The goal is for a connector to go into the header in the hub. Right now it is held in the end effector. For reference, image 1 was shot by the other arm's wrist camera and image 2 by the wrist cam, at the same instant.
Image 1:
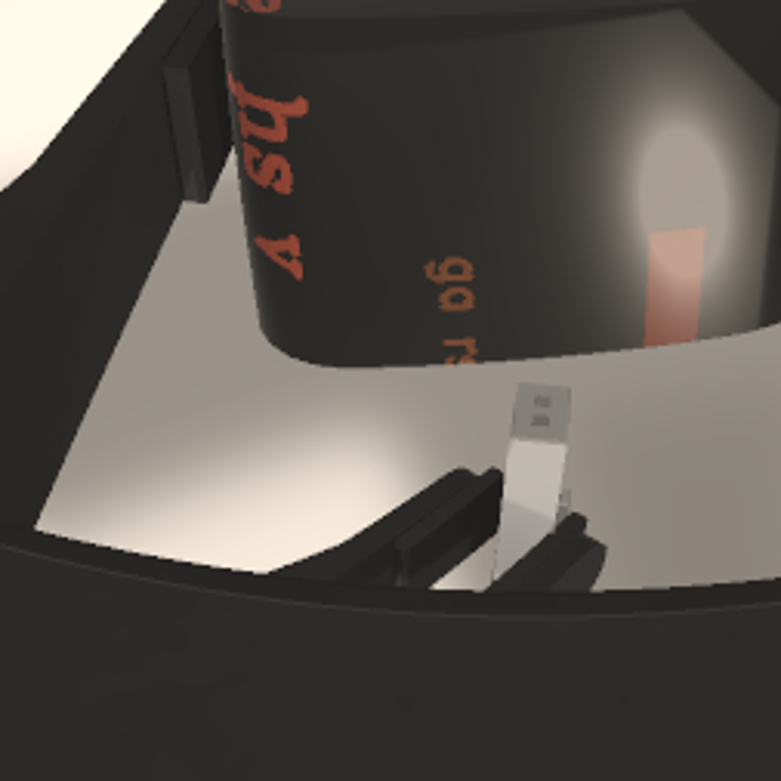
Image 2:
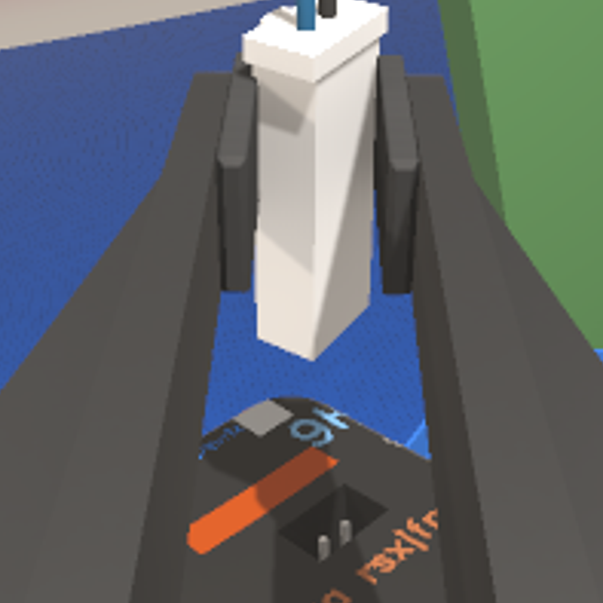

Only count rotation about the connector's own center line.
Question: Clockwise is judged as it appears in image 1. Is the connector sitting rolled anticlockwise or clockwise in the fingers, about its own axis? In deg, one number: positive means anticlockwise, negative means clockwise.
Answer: 32

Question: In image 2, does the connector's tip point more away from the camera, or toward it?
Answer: away

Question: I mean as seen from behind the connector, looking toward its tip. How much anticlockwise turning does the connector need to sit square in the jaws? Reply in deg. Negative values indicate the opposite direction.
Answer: 32

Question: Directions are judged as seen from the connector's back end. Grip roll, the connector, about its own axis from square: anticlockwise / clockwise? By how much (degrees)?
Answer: clockwise, 32°

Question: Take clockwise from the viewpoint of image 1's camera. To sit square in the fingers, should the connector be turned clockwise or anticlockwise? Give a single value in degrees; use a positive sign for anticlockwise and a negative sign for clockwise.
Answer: -32
